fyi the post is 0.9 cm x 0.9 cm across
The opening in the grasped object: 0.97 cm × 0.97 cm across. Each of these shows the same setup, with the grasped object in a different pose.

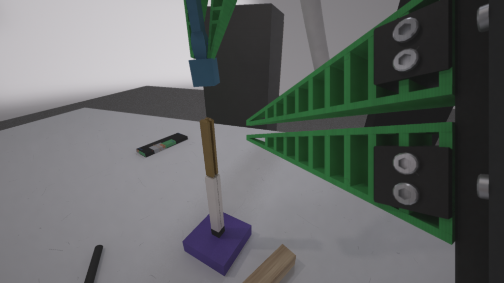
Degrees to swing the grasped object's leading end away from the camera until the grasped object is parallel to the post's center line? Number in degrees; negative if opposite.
+3
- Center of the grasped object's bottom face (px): (207, 84)
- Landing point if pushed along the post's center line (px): (210, 119)

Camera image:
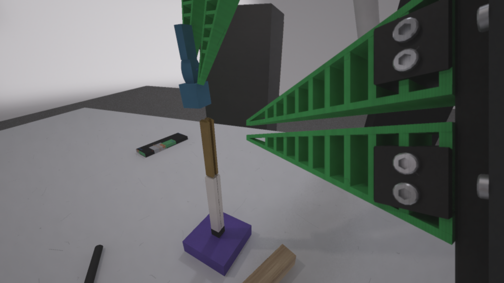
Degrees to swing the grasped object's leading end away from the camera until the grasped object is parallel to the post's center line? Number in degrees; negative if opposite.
+3
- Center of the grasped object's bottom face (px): (197, 105)
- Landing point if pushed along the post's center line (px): (199, 117)

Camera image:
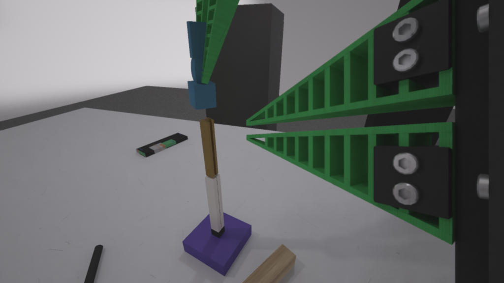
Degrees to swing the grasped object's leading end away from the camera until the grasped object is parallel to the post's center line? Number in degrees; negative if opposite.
-2
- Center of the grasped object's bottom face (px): (203, 105)
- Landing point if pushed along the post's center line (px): (204, 119)

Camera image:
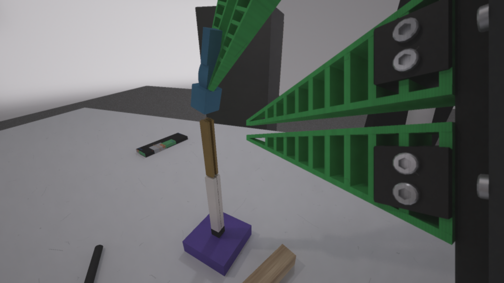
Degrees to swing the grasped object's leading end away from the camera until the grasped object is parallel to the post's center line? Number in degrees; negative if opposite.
-10
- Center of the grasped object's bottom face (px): (205, 108)
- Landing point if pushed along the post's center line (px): (206, 118)

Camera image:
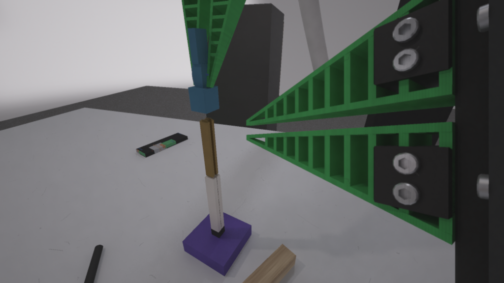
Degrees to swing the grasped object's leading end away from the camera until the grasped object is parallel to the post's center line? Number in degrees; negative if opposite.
0
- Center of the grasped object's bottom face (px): (205, 109)
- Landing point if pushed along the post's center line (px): (206, 118)
